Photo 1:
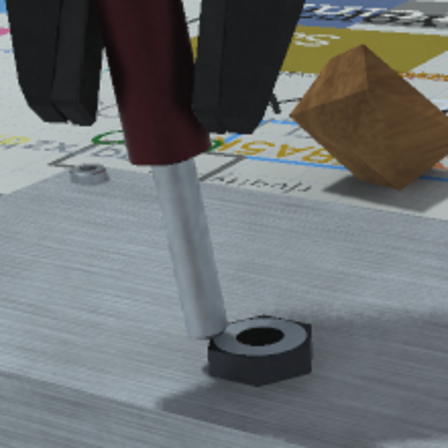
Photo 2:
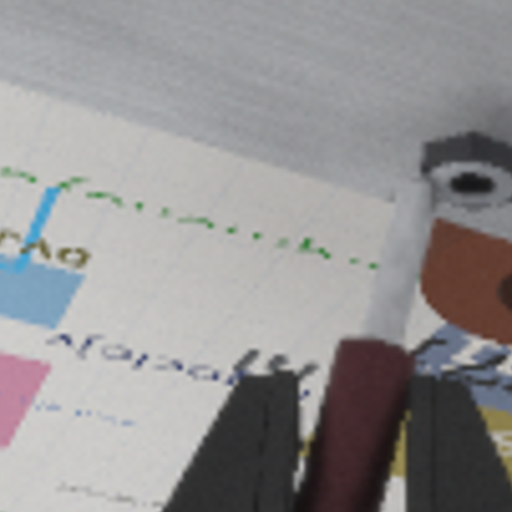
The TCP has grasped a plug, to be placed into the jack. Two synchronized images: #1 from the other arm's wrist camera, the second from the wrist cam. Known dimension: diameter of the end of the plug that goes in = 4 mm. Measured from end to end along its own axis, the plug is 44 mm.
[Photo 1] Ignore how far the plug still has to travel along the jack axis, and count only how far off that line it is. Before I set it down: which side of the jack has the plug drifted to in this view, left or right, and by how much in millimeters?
Left, 4.8 millimeters

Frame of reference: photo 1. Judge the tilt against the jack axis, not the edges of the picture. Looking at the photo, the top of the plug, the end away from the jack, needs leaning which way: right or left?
right
